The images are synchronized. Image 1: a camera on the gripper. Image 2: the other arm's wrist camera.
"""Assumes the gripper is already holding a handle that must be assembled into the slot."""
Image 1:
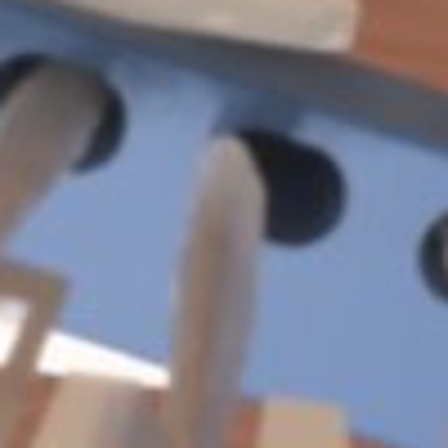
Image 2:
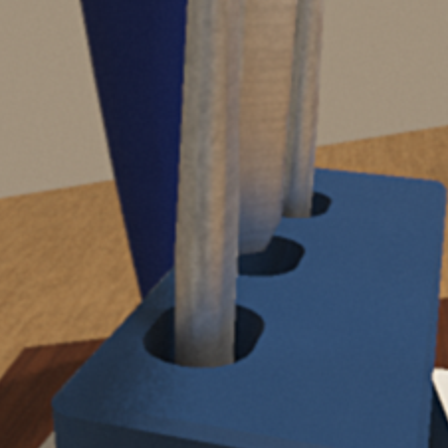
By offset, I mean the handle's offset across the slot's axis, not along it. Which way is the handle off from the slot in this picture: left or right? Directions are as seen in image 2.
left
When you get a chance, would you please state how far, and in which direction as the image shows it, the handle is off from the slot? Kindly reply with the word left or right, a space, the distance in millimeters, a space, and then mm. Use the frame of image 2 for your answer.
left 2 mm
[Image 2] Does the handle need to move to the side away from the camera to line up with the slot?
Yes
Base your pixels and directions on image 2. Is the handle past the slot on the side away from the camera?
No
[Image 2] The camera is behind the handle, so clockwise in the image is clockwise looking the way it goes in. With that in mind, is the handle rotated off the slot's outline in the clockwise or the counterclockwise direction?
It's rotated off in the clockwise direction.
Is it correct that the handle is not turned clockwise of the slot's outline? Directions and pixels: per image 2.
No
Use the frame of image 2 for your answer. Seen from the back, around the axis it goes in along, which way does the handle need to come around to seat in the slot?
Counterclockwise
